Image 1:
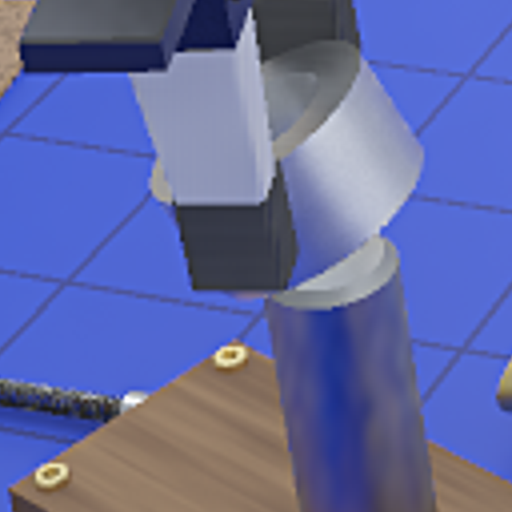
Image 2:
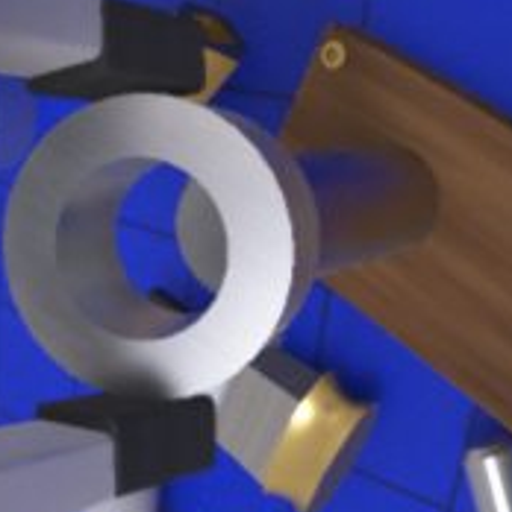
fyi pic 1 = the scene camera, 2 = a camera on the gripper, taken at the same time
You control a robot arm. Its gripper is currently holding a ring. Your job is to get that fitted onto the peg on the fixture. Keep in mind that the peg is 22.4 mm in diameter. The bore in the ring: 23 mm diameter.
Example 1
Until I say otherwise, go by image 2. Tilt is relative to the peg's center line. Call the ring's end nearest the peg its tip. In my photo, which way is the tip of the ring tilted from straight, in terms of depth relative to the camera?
Away from the camera
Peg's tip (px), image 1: [327, 257]
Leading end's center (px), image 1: [320, 216]
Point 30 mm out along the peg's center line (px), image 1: [301, 94]
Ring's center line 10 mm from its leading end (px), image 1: [287, 167]
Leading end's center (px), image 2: [188, 236]
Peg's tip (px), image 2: [221, 230]
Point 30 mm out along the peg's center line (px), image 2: [71, 259]
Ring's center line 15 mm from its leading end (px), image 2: [152, 246]
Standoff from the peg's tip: 7.7 mm
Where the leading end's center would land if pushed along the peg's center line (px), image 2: [221, 230]
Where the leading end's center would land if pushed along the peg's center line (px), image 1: [326, 257]

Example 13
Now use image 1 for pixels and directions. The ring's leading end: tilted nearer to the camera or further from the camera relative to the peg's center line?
Nearer
